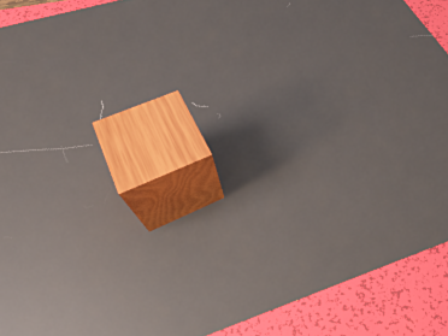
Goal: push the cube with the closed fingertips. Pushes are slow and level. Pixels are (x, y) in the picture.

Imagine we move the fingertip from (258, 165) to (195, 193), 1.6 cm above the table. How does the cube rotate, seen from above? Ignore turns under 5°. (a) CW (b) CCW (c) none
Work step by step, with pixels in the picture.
In the picture, it goes mostly left.
The center of mass is at (163, 163). Projected to the push's height, it's at (167, 170).
The push's line passes below the center of mass.
Pushing left, below the center of mass, turns it clockwise.
Answer: a
